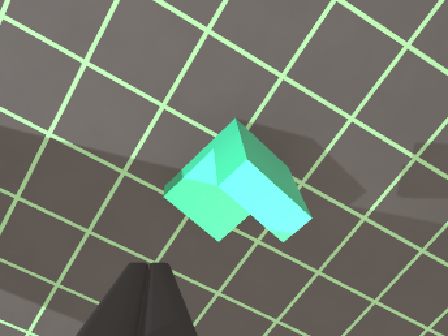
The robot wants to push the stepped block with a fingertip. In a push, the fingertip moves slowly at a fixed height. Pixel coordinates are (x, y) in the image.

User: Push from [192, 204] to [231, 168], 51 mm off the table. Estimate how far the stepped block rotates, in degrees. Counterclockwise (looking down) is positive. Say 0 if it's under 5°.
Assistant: -29
